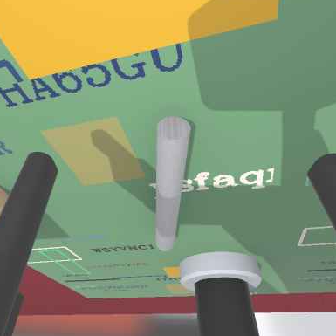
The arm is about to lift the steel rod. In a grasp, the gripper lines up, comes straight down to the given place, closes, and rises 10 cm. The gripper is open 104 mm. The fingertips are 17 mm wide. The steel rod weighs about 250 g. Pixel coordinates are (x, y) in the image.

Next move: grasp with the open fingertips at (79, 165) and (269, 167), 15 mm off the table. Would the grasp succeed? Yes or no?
No
